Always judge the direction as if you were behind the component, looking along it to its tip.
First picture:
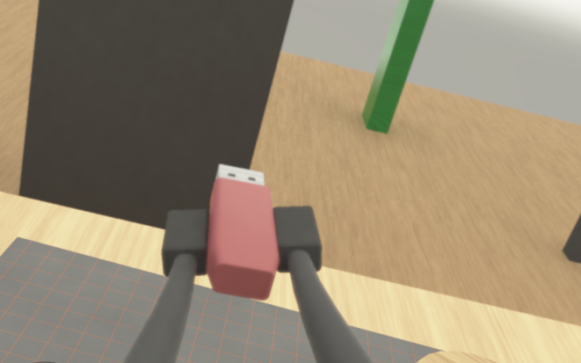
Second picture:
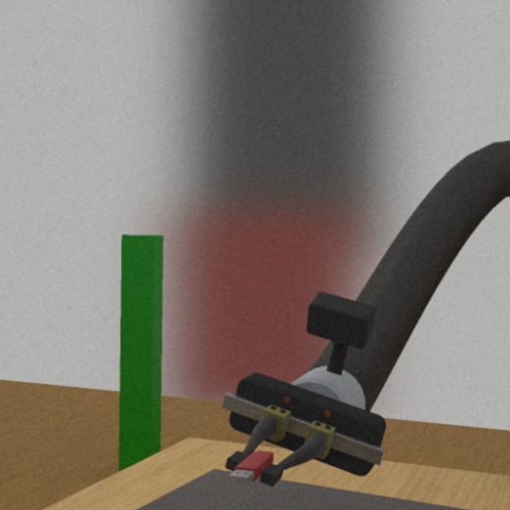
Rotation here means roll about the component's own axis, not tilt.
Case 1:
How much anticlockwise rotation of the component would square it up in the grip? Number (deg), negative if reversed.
14
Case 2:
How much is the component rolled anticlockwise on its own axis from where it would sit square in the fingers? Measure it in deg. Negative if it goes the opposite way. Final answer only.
-14
